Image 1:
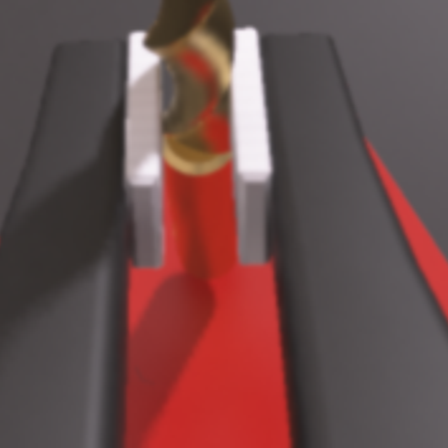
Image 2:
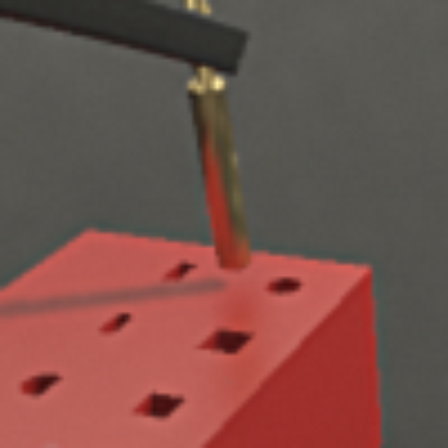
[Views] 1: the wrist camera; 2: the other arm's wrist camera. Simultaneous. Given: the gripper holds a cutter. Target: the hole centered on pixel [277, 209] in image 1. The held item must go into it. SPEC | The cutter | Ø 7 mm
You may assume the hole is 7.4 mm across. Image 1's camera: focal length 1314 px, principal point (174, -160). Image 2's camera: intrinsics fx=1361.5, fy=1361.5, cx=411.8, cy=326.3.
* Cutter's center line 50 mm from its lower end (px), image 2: (195, 20)
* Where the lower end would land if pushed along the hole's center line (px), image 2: (237, 282)
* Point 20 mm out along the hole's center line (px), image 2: (274, 192)
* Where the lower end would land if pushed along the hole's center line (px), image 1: (209, 259)
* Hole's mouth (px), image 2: (283, 286)
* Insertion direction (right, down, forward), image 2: [0.04, 0.88, 0.47]
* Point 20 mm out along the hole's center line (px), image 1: (281, 144)

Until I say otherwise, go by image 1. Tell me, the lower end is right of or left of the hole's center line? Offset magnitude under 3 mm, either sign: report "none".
Left

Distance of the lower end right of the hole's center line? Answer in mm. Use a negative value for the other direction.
-7.9
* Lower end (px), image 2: (235, 265)
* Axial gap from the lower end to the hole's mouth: 3.9 mm

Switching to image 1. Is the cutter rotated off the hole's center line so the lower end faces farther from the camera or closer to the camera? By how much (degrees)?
Farther, 3 degrees

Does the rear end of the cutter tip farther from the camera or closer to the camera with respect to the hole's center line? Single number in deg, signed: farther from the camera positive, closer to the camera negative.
-3
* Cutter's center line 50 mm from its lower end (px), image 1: (192, 82)
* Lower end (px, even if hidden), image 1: (208, 248)
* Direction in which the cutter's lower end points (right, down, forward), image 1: [0.05, 0.52, 0.85]

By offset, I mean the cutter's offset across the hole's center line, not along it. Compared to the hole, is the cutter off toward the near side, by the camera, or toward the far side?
Toward the near side, 5.7 mm.

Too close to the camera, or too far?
Too close.

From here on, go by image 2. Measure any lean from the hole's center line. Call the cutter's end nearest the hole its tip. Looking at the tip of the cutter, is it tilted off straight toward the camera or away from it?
Away

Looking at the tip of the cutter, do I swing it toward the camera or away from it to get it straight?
Toward
